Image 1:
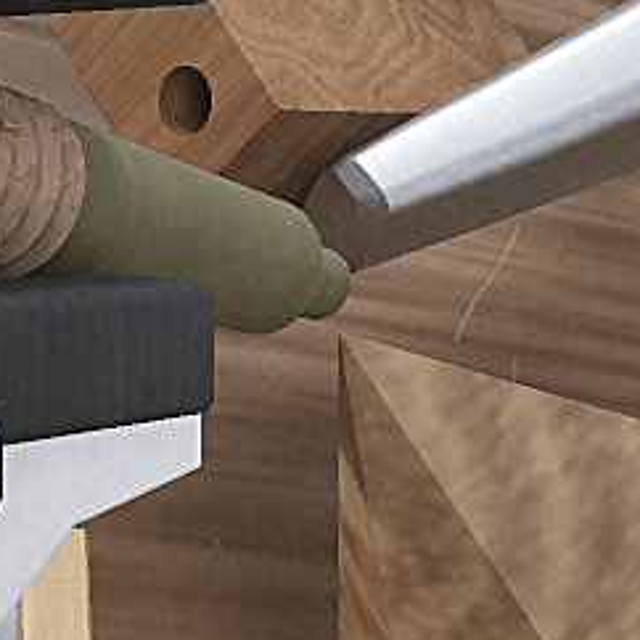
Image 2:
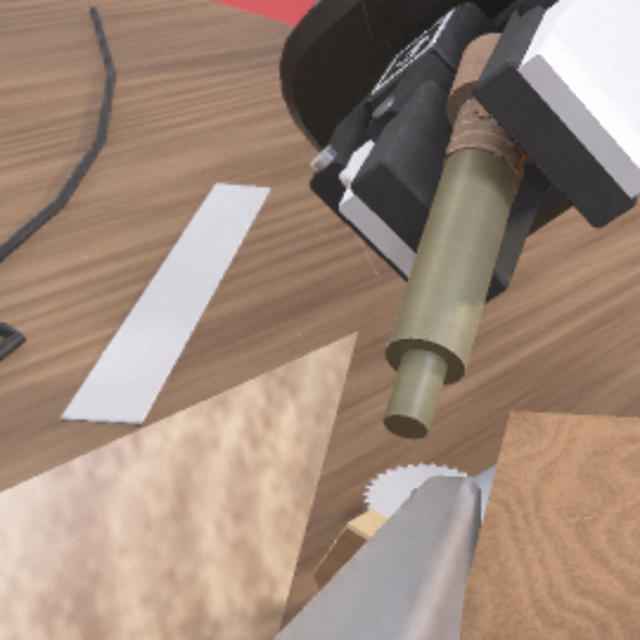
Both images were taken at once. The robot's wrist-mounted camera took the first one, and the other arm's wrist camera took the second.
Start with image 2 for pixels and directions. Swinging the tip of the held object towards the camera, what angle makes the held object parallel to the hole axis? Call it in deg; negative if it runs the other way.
15
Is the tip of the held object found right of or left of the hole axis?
Left
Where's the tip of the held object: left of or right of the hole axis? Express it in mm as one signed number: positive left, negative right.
21.8
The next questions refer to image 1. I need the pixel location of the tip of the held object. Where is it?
(319, 284)
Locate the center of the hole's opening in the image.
(184, 101)
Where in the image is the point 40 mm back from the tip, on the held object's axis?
(40, 197)
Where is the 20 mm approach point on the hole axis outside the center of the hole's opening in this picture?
(21, 96)
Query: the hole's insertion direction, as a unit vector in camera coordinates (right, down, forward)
[0.59, 0.00, 0.81]
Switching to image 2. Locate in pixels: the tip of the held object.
(405, 427)
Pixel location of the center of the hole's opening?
(575, 458)
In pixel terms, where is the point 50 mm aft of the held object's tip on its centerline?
(490, 144)
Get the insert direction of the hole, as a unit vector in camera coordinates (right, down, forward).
[-0.10, 0.67, -0.73]
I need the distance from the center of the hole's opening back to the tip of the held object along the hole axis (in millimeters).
1.3 mm
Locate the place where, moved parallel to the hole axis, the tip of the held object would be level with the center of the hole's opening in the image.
(403, 434)
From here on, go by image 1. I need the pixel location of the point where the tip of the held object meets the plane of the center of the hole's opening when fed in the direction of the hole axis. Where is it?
(328, 283)
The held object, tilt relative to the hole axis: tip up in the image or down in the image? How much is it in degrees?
Down, 12°
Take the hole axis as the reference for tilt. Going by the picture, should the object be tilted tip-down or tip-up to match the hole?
tip-up
